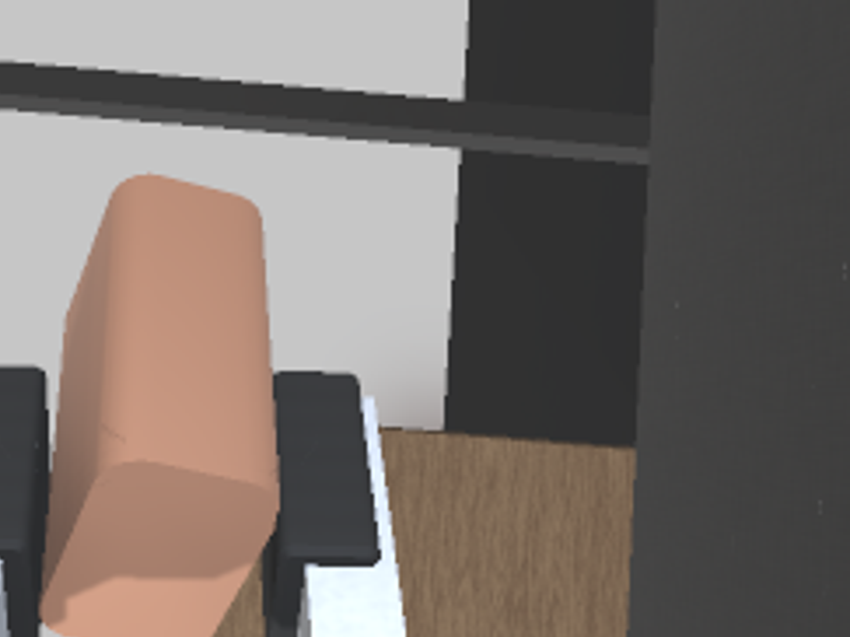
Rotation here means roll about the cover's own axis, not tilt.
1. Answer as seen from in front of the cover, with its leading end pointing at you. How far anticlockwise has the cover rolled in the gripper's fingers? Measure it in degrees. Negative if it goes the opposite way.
+16.4

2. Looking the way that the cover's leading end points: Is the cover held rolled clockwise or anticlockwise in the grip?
clockwise
